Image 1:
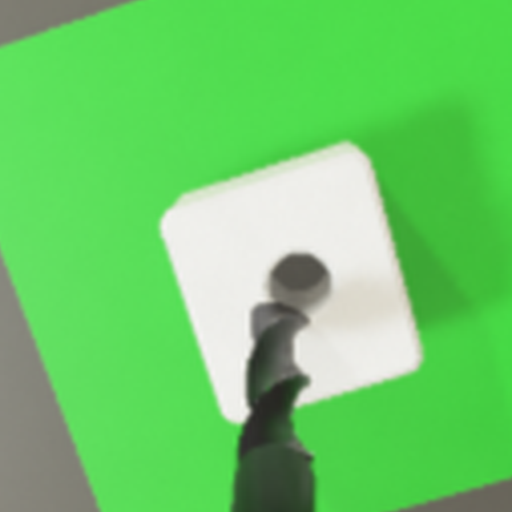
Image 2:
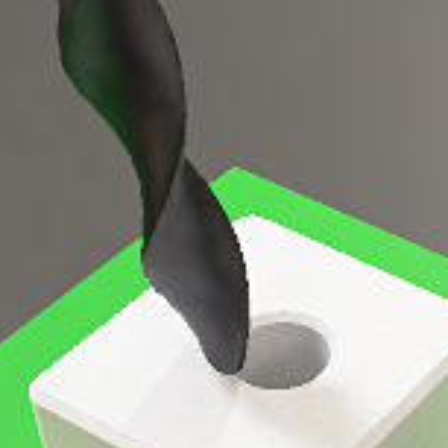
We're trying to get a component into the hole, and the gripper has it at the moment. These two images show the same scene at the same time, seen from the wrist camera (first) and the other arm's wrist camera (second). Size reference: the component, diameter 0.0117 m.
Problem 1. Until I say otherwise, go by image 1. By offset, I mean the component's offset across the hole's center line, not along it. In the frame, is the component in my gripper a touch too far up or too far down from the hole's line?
down
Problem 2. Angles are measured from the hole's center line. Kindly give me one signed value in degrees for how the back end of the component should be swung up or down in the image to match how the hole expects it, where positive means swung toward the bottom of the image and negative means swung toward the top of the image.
-9°
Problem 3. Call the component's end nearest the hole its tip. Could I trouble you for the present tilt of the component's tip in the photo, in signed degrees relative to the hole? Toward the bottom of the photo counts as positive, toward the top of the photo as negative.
-9°
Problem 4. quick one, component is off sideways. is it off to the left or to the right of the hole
to the left
